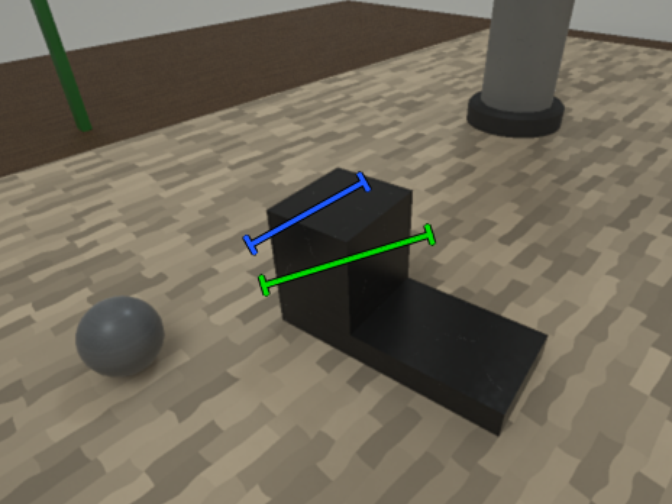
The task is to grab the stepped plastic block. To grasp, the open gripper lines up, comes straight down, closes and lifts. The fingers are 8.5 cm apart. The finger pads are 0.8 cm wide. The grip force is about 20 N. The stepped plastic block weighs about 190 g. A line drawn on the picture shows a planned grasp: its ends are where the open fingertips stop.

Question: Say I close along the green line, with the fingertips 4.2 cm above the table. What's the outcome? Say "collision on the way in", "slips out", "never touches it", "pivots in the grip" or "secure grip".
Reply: secure grip
